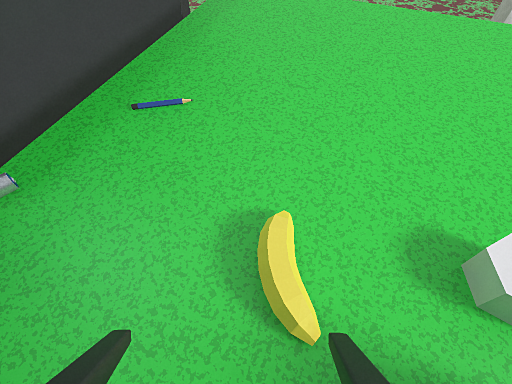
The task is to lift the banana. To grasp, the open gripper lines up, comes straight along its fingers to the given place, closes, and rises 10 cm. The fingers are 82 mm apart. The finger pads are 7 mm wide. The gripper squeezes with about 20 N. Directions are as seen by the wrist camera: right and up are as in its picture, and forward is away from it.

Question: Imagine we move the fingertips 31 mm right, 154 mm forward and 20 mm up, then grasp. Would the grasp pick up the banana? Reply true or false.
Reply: true

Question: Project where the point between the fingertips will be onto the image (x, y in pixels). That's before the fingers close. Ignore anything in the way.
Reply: [277, 234]

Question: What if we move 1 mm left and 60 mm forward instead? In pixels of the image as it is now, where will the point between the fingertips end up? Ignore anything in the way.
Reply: [236, 288]

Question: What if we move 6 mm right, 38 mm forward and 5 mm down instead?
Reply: [246, 311]

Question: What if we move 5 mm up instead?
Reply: [229, 325]

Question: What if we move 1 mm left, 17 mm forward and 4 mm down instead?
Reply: [231, 327]
